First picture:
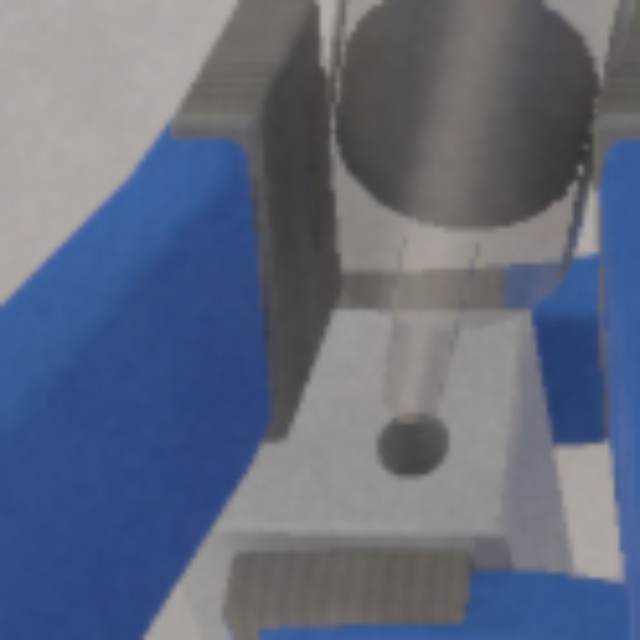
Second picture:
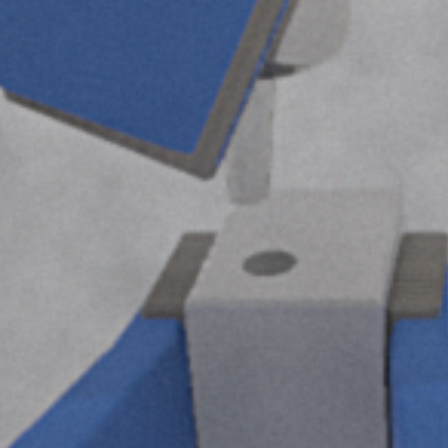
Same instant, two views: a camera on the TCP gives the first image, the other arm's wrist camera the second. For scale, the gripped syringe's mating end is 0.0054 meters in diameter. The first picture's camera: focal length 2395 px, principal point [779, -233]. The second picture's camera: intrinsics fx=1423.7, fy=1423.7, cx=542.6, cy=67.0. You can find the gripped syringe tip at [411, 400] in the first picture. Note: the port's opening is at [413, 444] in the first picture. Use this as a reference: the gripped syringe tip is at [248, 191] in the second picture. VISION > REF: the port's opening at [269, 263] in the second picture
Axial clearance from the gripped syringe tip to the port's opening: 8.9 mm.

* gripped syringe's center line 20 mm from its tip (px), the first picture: [443, 225]
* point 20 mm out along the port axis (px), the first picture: [377, 302]
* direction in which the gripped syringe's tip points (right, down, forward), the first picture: [-0.21, 0.77, 0.60]
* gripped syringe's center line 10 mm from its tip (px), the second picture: [248, 113]
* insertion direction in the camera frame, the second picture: [0.00, 0.93, 0.36]
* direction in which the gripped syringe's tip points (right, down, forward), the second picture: [-0.12, 0.82, 0.56]
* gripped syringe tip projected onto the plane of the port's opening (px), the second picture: [254, 268]
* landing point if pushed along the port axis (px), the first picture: [426, 460]

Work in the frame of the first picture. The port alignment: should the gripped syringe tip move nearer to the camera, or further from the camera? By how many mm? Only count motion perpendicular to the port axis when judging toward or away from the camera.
2 mm further

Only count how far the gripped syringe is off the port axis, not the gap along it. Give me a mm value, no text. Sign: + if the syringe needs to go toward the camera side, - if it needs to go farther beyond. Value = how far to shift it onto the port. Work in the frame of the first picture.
-2

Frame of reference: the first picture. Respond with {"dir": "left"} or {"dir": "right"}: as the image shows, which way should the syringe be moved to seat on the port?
{"dir": "left"}

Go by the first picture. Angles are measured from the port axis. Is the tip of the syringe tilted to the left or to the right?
The tip is tilted to the left.

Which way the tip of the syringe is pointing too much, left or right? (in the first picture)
It points too much to the left.

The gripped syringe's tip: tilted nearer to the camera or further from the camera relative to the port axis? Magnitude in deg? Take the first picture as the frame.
2 degrees nearer

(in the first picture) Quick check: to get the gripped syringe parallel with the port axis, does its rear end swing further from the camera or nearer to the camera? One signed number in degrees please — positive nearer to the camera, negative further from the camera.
2

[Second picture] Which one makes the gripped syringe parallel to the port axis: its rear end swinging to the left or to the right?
left

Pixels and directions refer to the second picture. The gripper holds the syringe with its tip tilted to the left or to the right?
The tip is tilted to the left.
